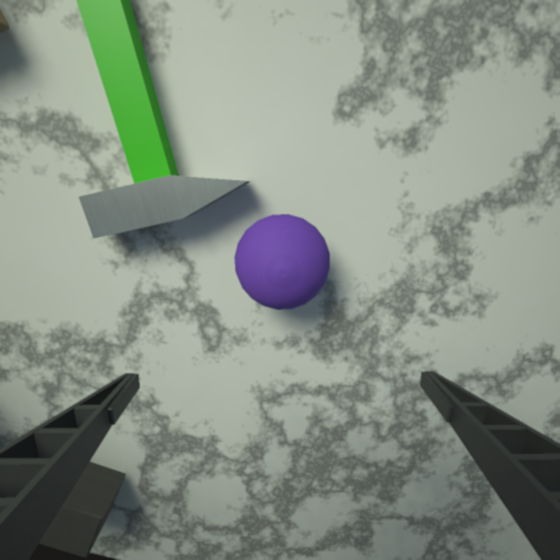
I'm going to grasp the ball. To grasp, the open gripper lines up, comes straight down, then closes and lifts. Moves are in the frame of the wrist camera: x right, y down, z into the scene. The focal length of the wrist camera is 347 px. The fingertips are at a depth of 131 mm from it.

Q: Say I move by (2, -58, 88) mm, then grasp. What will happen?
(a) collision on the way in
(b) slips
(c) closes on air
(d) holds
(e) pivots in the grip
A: d
